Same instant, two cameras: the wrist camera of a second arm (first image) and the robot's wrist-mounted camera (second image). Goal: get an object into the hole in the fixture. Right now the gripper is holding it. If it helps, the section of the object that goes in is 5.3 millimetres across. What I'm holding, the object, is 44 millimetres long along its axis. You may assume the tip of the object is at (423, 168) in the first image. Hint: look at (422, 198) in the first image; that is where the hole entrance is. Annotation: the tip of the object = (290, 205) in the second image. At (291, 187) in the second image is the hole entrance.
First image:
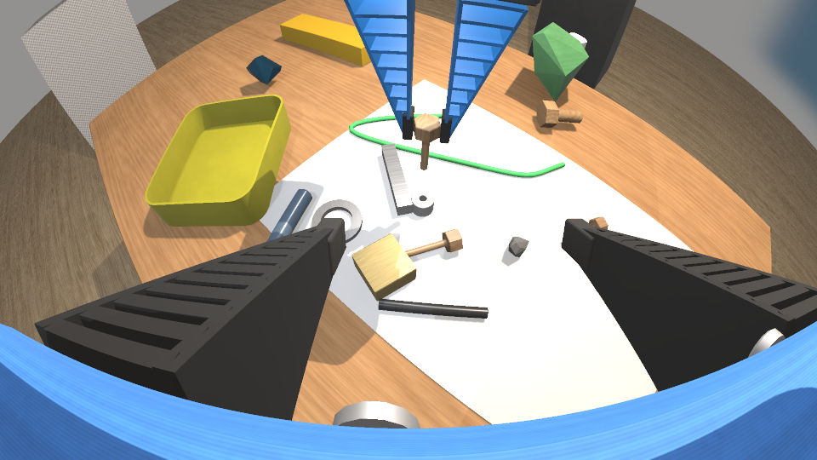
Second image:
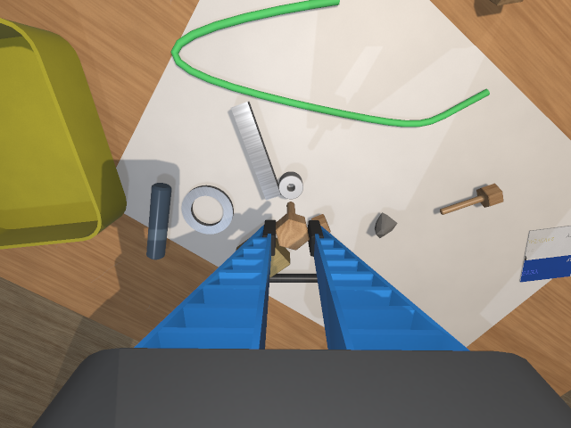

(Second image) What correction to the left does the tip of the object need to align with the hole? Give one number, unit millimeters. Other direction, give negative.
-1.1

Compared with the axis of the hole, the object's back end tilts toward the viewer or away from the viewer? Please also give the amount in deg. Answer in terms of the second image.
0°

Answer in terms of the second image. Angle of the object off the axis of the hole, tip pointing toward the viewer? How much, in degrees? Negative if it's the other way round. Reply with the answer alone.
0
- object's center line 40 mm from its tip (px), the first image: (427, 126)
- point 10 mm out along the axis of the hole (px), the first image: (423, 190)
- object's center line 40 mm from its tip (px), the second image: (292, 231)
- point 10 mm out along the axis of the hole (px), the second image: (291, 191)
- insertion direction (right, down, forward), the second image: [0.00, -0.38, 0.92]
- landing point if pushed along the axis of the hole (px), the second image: (289, 188)
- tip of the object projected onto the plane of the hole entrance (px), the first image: (421, 198)

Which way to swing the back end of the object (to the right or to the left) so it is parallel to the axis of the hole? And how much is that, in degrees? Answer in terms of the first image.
0°
